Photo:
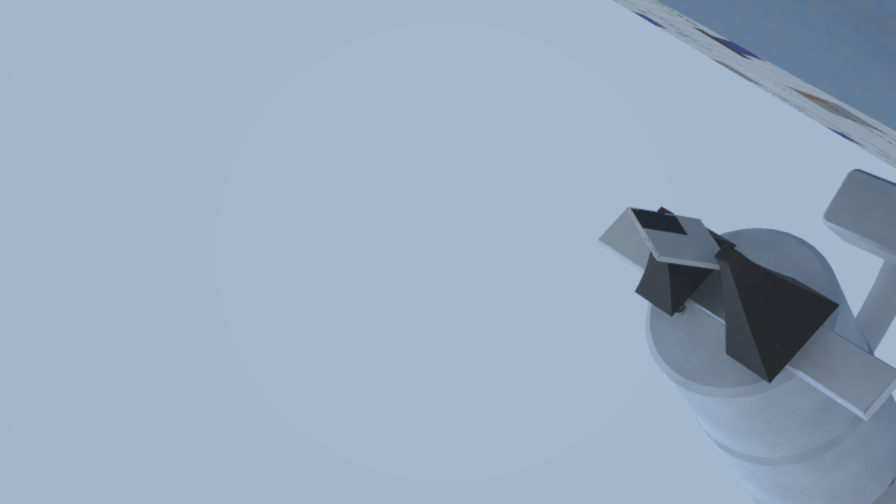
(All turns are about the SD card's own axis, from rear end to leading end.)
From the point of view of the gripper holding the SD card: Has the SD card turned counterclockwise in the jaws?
yes

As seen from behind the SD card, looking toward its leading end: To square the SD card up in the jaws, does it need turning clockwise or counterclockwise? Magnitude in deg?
clockwise, 19 deg

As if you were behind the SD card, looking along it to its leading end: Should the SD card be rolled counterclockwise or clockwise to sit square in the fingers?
clockwise

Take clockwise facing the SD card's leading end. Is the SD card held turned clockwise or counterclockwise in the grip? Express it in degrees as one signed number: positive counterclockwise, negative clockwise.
-19
